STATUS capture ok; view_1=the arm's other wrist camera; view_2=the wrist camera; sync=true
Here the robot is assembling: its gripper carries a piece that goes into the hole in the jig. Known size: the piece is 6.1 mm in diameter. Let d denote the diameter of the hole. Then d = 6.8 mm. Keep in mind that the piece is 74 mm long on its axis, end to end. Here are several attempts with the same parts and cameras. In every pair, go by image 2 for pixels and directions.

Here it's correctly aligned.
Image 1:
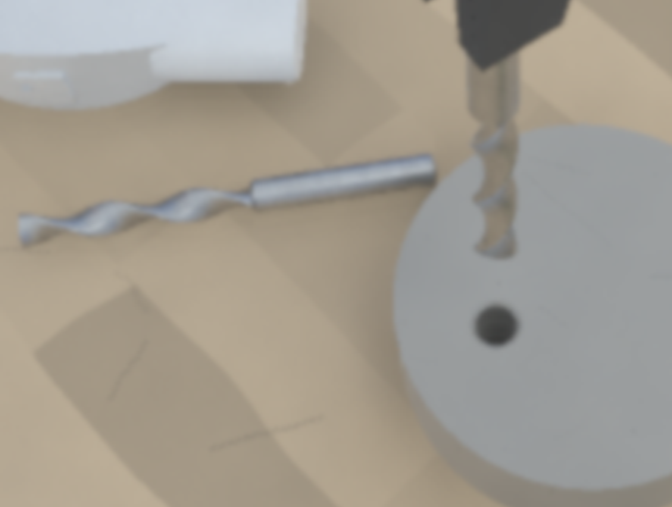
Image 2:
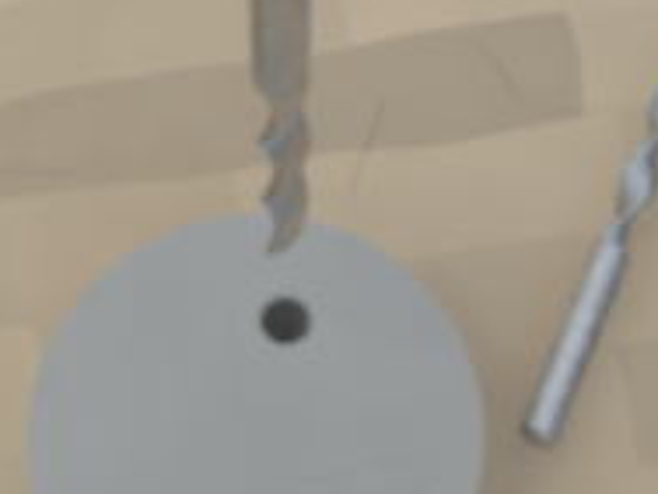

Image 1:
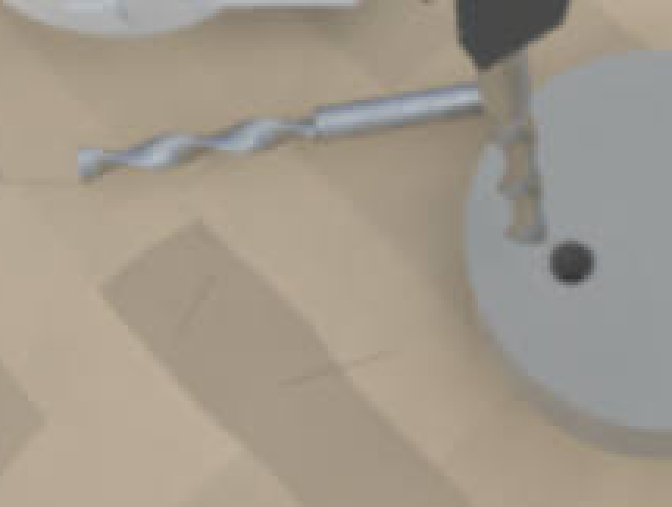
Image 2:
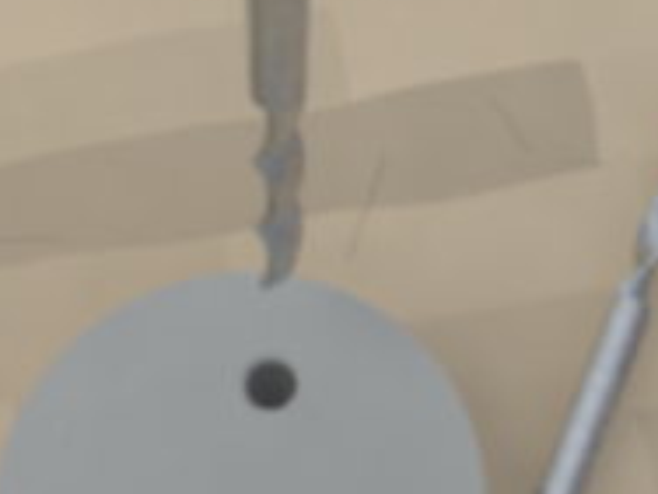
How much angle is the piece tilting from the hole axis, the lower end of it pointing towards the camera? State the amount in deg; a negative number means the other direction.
-0.7
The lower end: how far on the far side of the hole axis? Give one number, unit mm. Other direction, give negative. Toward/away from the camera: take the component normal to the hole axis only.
6
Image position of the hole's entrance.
(271, 382)

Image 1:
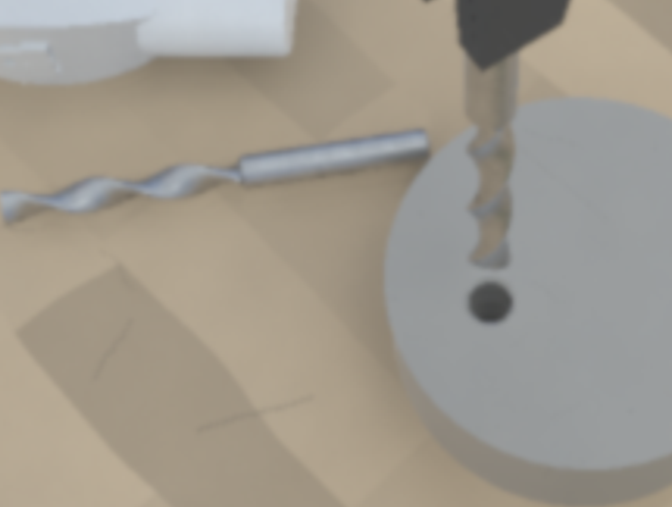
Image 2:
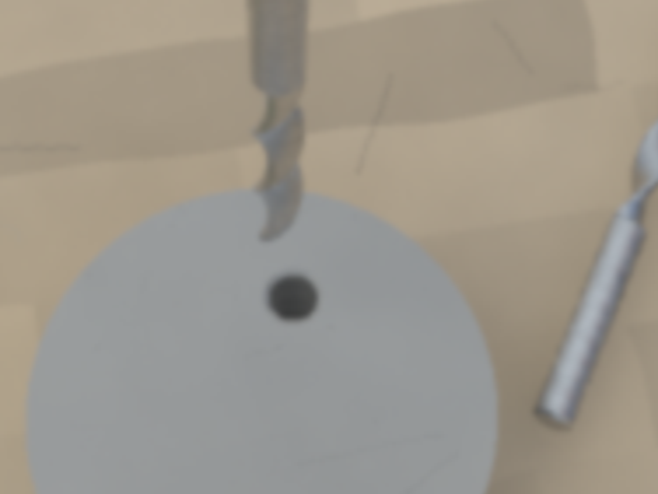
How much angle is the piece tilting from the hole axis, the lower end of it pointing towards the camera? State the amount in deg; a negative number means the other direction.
-1.5
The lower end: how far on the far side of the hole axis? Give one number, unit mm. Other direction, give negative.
1
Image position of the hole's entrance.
(293, 295)
